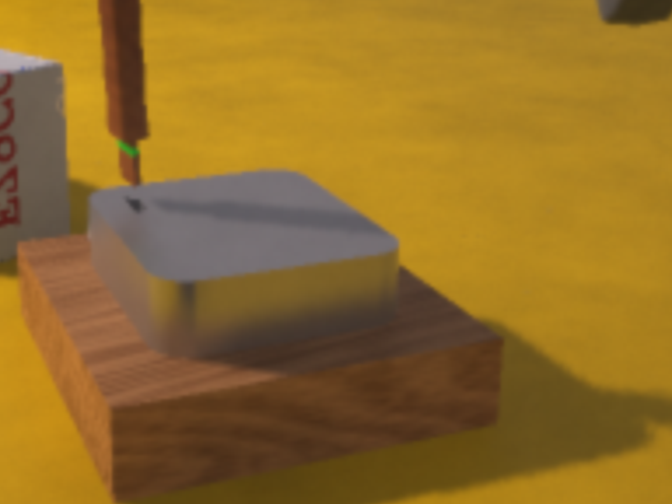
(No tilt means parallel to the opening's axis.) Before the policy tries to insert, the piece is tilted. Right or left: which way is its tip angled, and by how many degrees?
Right, 3 degrees

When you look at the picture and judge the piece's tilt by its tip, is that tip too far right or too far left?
The tip is too far right.

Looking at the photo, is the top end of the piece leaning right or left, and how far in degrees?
Left, 3°
